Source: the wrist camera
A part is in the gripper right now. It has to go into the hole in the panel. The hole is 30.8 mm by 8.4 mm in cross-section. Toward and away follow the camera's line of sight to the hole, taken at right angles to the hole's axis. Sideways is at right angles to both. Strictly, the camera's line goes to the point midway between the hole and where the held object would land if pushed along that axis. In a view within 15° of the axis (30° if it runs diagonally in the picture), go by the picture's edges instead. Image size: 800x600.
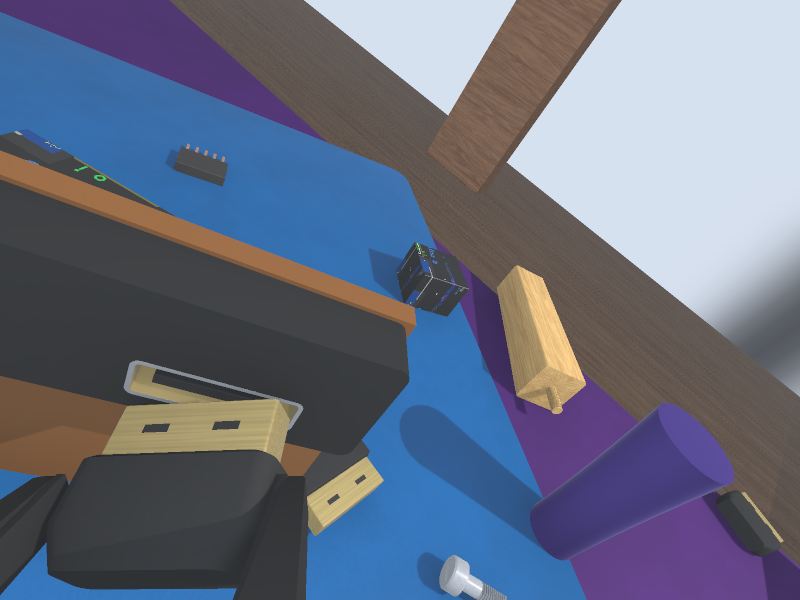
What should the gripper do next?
Tilt the part's back end 6 degrees nearer to the camera, pivoting on its leading end. Twist it 35 degrees clockwise, as seen from its back end. Shift the part 1 mm to the right and 2 mm nearer to the camera. Then slide it straight in.
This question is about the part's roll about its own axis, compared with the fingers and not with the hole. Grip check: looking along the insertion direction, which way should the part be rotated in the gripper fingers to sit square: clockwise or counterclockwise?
Clockwise
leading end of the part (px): (209, 412)
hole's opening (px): (217, 398)
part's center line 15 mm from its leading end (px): (180, 491)
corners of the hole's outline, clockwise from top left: (135, 362), (300, 406), (285, 428), (128, 390)
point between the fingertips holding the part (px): (176, 490)
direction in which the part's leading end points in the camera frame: [0.02, -0.69, 0.72]
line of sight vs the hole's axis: 55 degrees
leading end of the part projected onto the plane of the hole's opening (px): (212, 403)
